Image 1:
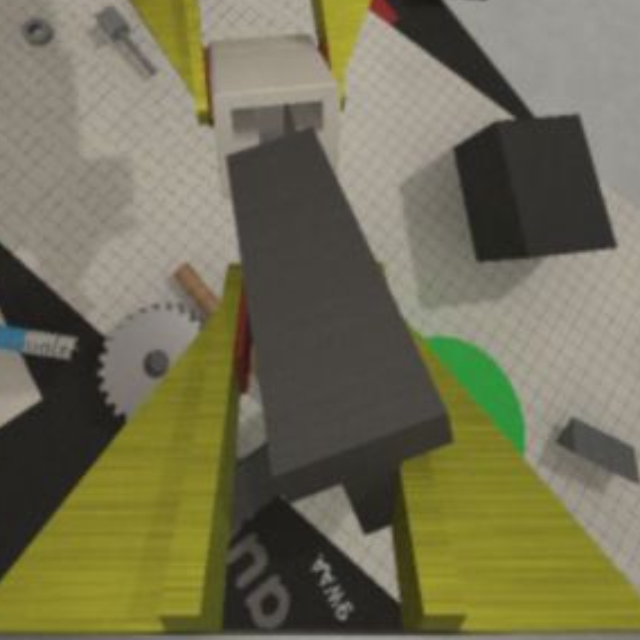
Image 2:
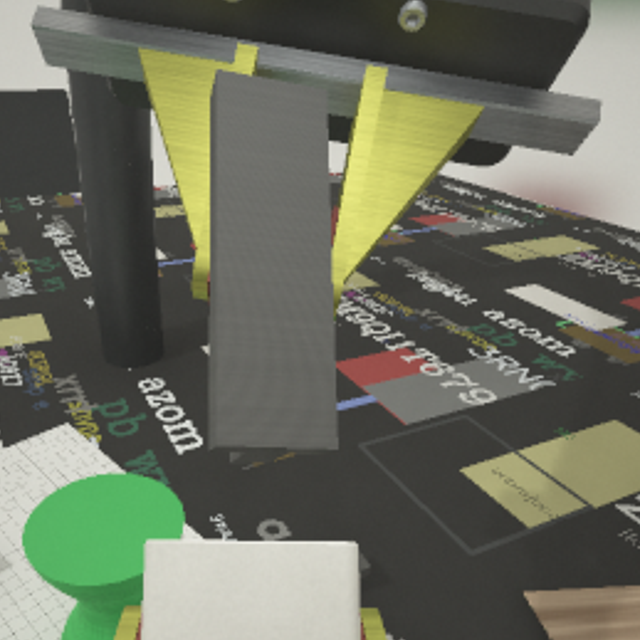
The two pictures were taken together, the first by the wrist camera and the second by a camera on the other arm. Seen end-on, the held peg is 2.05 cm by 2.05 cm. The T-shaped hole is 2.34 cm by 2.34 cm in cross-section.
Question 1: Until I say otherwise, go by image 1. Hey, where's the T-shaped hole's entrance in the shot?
[279, 144]
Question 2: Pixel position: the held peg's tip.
[281, 176]
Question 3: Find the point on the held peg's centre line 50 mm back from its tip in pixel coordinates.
[339, 365]
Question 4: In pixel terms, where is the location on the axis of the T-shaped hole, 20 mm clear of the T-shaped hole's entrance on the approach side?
[292, 191]
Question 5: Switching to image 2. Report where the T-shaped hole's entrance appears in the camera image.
[251, 543]
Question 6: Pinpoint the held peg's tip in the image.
[262, 456]
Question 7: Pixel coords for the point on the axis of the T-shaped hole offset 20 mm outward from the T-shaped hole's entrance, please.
[252, 432]
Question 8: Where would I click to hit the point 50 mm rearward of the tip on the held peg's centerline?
[259, 198]
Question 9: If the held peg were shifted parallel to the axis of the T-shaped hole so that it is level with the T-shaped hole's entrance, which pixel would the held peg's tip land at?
[261, 543]
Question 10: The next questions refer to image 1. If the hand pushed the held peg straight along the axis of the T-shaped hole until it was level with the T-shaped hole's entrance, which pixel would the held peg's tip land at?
[272, 141]
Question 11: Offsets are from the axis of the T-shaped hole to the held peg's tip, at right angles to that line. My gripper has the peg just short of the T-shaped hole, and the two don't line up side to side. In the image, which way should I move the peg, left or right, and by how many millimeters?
Right, 1.5 mm
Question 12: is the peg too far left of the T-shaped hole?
yes
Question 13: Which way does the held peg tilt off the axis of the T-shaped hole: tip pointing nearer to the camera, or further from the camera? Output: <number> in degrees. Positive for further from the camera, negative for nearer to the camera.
2.2
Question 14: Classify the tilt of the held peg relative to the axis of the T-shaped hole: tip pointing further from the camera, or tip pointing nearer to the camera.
further
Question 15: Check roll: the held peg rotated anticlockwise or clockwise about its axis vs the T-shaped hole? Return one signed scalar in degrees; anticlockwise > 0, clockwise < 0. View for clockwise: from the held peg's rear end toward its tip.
14.1
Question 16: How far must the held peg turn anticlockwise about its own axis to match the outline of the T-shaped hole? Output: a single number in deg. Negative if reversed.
-14.1
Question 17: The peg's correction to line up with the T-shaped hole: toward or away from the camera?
Away
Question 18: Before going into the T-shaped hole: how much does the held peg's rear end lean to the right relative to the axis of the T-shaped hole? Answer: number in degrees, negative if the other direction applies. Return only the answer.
1.4
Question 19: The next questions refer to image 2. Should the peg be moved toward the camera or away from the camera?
away from the camera
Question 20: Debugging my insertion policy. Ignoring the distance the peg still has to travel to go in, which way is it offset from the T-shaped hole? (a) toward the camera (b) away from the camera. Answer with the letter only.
a
